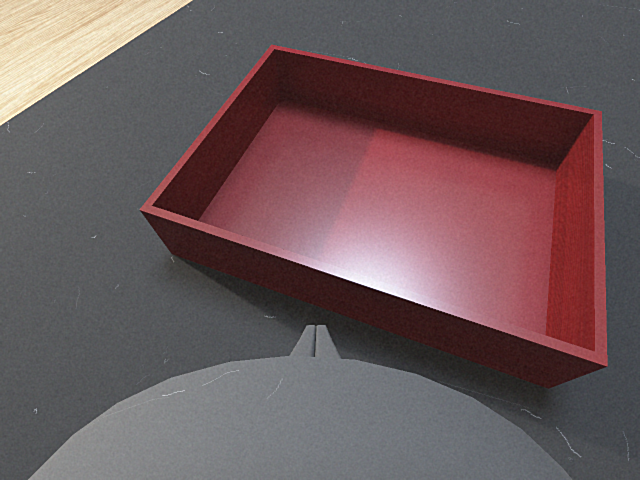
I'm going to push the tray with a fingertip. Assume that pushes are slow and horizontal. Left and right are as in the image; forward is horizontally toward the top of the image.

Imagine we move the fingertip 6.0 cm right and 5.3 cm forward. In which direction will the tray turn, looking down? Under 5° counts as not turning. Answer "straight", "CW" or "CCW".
CCW

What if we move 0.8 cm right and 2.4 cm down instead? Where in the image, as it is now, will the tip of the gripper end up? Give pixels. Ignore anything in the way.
(336, 359)

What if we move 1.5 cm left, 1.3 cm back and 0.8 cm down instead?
(278, 384)

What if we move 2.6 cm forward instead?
(316, 282)
